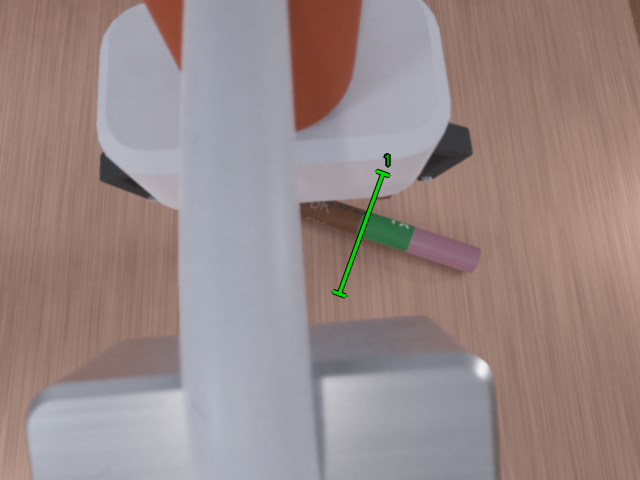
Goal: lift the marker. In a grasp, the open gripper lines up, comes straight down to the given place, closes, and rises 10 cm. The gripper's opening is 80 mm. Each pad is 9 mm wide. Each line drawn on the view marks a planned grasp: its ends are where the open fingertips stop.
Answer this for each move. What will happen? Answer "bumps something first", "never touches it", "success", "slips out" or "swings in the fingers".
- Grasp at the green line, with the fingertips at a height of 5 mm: success
